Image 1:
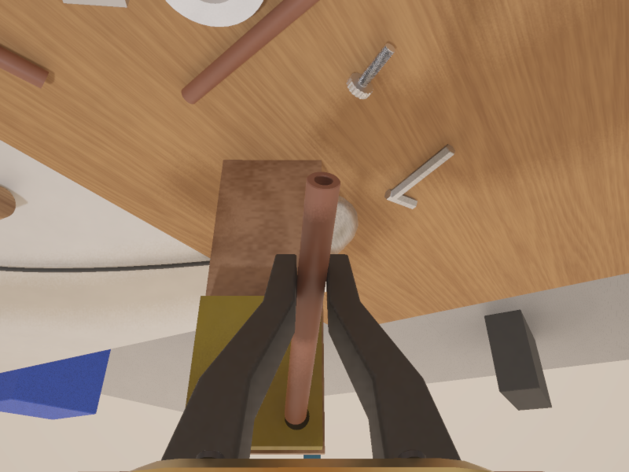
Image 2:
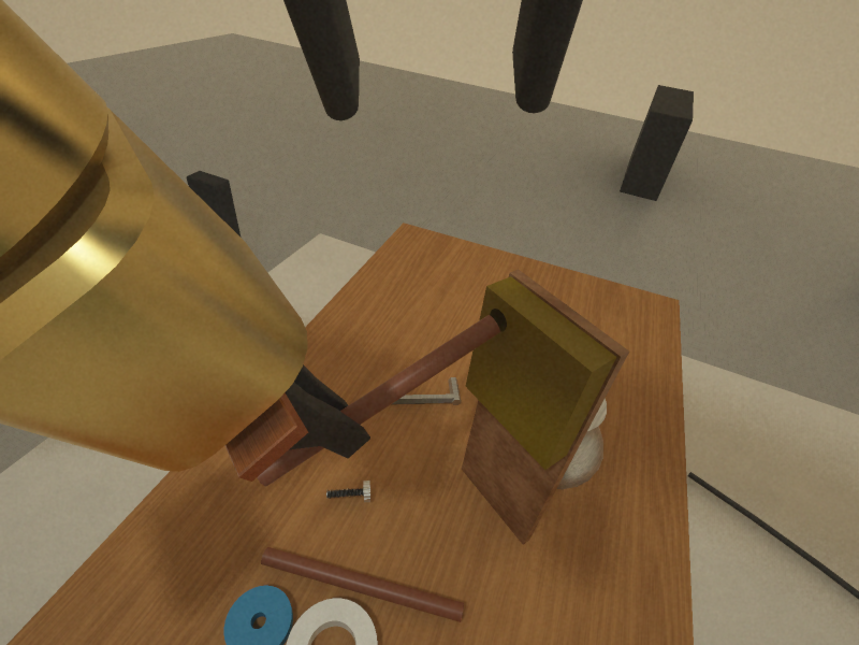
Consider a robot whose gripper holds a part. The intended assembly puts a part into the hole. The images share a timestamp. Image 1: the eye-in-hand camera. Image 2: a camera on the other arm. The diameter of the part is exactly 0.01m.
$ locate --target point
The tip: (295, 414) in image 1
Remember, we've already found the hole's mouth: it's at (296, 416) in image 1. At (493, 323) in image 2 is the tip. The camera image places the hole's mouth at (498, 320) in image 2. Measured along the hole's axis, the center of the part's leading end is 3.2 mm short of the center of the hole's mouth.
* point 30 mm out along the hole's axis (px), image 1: (294, 403)
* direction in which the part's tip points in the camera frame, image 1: [-0.09, 0.78, 0.61]
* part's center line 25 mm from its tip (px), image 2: (450, 352)
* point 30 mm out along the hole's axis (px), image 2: (448, 342)
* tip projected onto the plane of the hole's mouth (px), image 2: (498, 321)
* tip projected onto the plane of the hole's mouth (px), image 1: (295, 415)

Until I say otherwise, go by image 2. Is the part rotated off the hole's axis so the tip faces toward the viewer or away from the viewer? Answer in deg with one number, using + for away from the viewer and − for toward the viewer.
-20

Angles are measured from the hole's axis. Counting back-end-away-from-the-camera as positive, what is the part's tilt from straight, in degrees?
20 degrees

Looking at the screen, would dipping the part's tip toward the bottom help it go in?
Yes

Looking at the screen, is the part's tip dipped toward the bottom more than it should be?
No
